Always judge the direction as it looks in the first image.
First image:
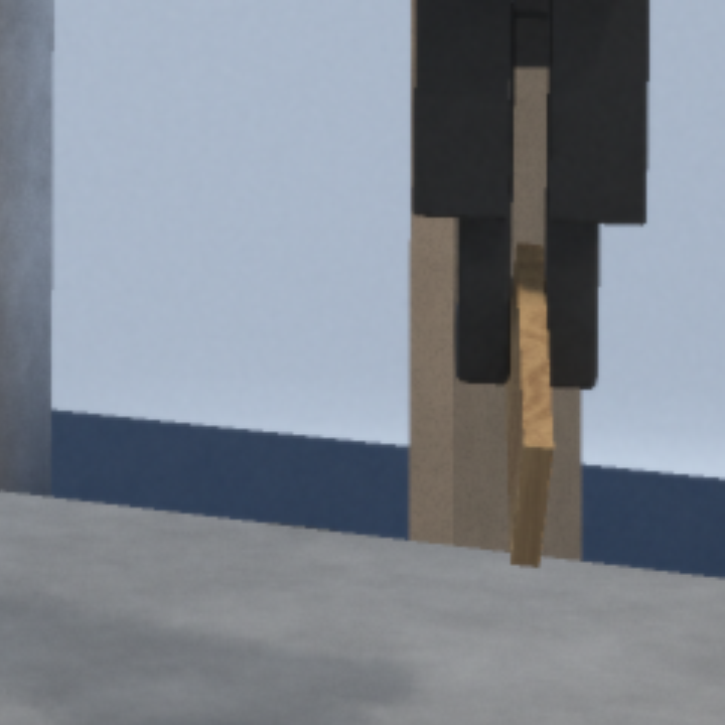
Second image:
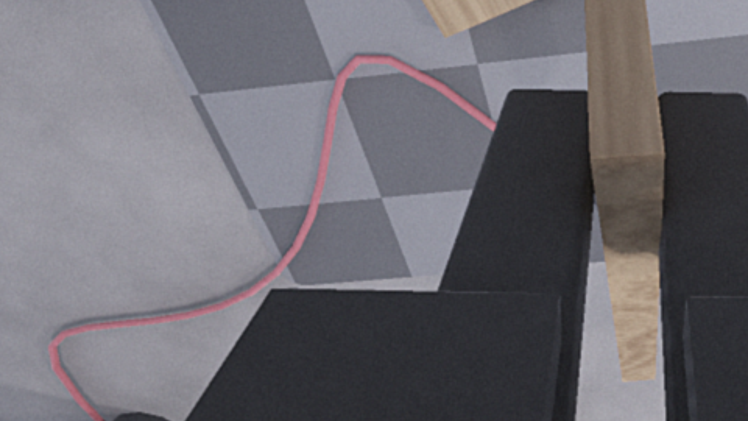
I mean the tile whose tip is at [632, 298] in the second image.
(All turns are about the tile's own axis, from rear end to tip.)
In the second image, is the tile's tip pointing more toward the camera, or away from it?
away

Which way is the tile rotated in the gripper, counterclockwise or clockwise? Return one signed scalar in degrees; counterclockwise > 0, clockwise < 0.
-5
